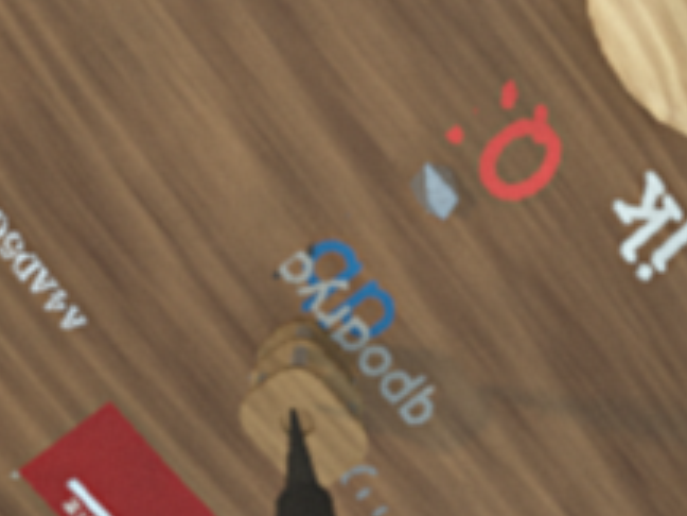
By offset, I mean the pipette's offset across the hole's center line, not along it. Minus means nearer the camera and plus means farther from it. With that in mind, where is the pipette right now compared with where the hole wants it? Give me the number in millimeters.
-7 mm
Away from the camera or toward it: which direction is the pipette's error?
Toward the camera.
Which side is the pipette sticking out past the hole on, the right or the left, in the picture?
left
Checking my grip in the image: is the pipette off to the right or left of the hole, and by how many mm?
Left, 2 mm
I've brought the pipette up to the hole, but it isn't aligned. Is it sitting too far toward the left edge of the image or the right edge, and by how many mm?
The left edge, 2 mm
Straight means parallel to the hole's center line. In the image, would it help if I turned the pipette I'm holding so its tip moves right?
Yes
